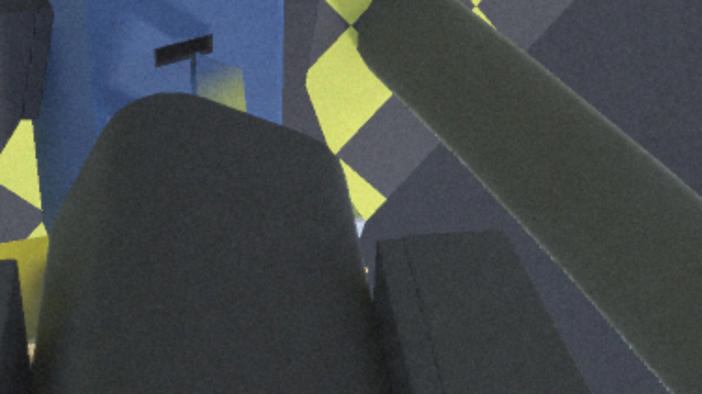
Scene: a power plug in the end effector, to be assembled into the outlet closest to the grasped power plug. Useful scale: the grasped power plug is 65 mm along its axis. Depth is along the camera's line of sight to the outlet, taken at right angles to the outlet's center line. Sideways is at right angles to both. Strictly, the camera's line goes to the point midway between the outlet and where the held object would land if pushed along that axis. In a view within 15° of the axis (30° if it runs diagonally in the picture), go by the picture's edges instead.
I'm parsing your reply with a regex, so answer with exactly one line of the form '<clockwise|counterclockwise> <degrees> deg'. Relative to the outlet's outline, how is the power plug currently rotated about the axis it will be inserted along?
clockwise 27 deg

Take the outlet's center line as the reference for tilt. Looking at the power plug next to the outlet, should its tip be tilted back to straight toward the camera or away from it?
Its tip should be tilted back toward the camera.

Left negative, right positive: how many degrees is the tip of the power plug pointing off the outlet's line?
18°

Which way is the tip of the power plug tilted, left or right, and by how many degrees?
Right, 18 degrees

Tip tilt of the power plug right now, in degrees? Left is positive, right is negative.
-18°
